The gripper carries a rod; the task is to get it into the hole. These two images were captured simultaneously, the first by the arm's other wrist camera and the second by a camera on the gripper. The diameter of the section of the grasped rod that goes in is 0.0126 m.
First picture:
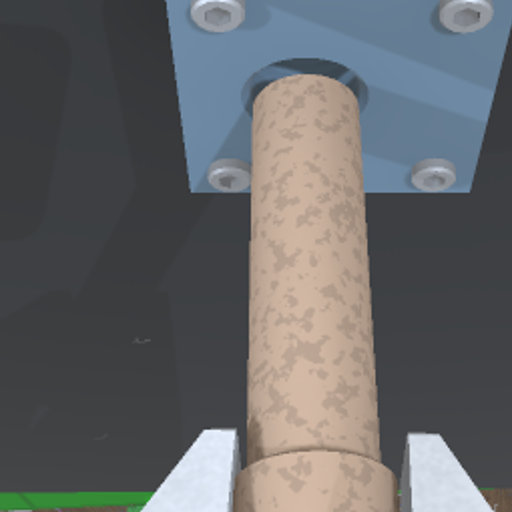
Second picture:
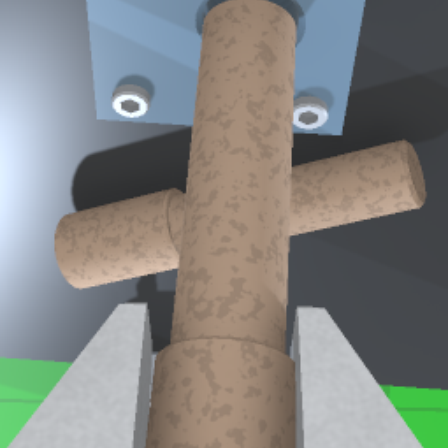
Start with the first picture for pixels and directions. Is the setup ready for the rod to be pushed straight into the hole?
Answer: Not yet. Swing the rod's back end 7 degrees further from the camera, pivoting on its tip. Move the rod 1 mm nearer to the camera. Then push it straight in.
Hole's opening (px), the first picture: (304, 97)
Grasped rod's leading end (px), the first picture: (305, 106)
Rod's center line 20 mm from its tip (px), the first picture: (308, 243)
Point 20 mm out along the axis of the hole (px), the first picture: (306, 245)
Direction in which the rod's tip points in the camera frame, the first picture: [-0.03, -0.77, 0.64]
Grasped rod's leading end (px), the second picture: (249, 24)
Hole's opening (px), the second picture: (250, 23)
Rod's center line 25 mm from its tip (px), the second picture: (238, 183)
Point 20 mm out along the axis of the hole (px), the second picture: (243, 135)
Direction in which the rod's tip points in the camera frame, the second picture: [0.07, -0.80, 0.60]
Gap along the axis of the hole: 1 mm
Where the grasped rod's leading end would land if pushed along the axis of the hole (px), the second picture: (250, 20)
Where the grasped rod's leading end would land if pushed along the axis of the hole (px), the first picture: (305, 101)
